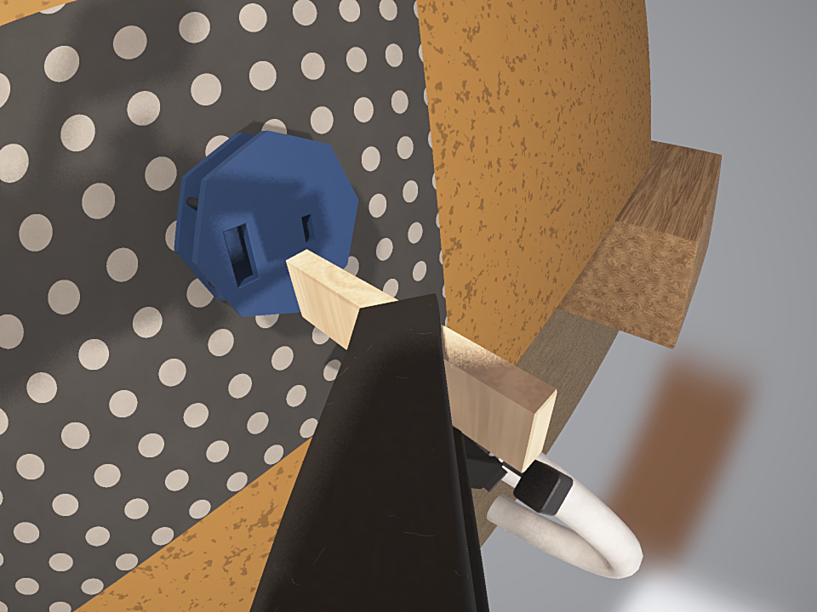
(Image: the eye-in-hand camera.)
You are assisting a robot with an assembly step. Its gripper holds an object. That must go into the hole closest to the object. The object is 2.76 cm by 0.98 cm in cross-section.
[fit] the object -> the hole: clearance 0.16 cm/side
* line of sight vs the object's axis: 40 degrees
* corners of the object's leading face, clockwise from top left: (286, 260), (305, 250), (319, 304), (302, 314)
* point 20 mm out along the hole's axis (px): (260, 264)
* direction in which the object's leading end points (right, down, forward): [-0.71, -0.40, 0.58]
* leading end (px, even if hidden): (303, 283)

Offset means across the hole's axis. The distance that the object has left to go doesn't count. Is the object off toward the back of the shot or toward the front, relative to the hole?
Toward the front

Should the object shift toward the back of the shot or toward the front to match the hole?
Toward the back
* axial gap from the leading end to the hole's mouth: 59.7 mm
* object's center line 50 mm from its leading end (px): (386, 338)

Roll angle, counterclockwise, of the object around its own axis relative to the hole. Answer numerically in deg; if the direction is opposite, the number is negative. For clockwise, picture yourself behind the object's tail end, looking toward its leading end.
6

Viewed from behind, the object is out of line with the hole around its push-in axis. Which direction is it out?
Counterclockwise

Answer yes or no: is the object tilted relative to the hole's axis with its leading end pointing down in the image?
no

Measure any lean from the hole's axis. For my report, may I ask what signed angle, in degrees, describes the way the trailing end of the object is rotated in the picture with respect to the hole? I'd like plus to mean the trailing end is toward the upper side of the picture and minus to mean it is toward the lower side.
-6°
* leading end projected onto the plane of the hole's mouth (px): (239, 254)
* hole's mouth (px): (242, 255)
